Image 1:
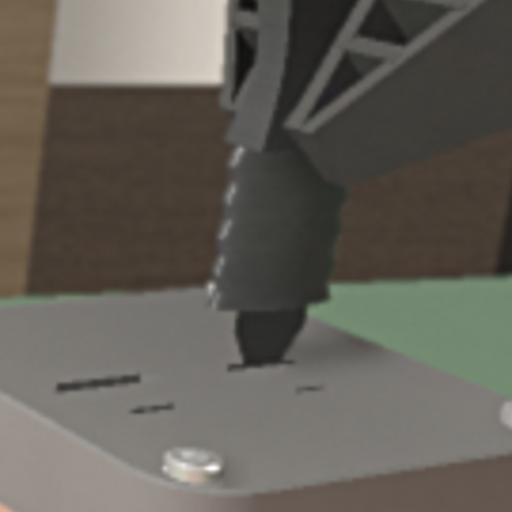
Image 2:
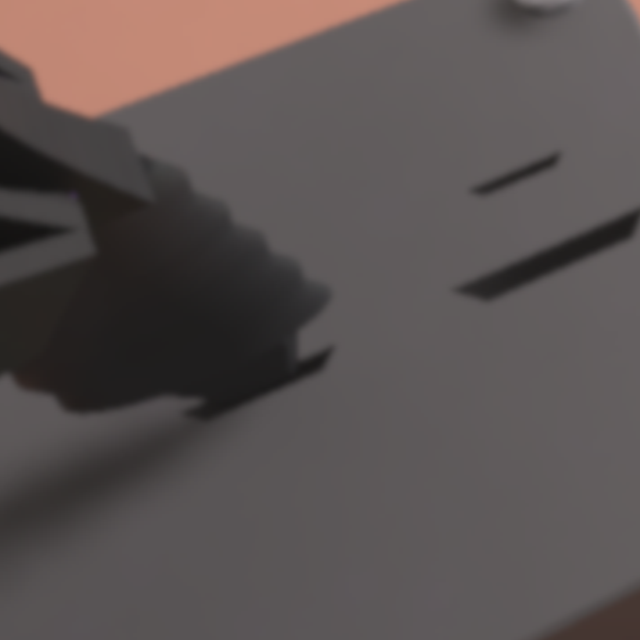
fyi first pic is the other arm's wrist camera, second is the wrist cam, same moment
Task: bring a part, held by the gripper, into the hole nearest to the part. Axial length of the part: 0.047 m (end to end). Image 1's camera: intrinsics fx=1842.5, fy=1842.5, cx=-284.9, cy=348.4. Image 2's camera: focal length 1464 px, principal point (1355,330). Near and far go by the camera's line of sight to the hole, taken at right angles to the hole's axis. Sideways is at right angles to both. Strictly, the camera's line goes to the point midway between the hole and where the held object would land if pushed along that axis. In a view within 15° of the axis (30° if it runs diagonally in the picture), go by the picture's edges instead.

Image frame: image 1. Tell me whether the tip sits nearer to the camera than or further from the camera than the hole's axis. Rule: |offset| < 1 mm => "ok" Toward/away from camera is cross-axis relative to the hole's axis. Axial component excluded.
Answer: ok
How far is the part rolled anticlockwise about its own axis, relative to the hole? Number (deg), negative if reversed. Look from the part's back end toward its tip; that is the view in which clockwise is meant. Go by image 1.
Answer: 0
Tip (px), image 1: (259,363)
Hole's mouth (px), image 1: (259,364)
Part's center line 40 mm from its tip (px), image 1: (314,25)
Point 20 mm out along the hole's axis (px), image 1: (286,200)
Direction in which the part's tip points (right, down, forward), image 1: [-0.06, 0.95, 0.31]
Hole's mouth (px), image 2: (262,387)
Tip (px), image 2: (261,386)
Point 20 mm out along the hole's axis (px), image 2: (79,269)
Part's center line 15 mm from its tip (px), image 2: (130,302)
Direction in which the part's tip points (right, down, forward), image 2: [-0.09, 0.41, 0.91]
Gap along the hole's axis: 0.2 mm
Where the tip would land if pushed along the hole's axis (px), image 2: (262,387)
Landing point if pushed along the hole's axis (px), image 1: (259,364)
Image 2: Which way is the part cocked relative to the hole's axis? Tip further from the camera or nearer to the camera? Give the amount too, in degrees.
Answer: 0°
